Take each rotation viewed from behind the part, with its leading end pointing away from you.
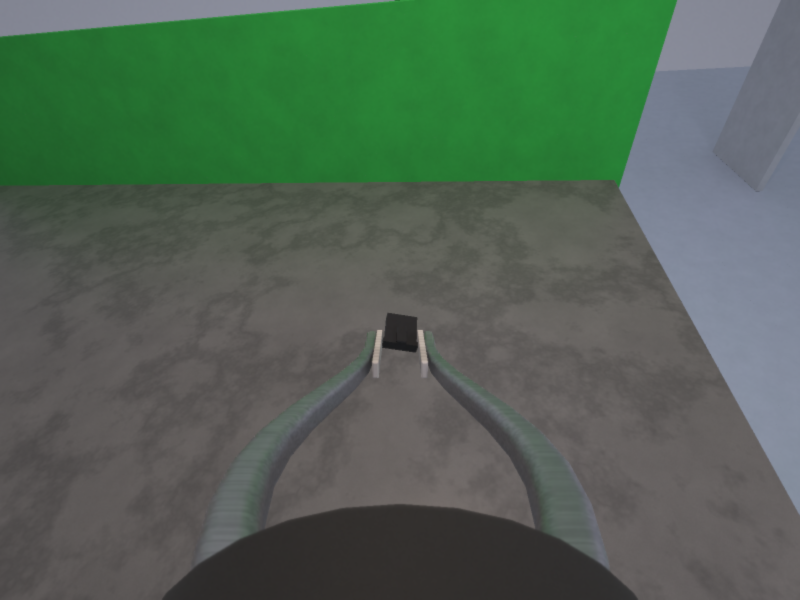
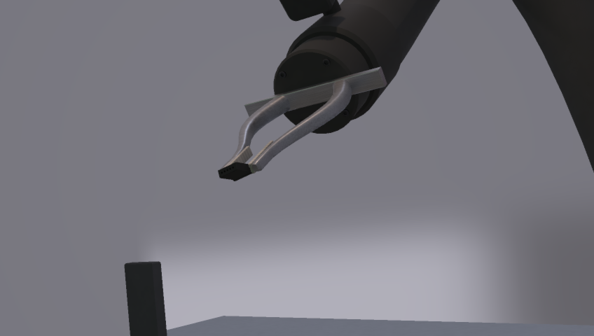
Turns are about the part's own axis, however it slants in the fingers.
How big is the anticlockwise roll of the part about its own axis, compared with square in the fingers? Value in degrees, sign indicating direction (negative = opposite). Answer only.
-10.4
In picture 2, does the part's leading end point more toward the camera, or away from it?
toward
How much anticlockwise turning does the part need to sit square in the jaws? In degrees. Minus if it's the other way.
10.4
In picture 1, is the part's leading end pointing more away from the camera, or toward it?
away
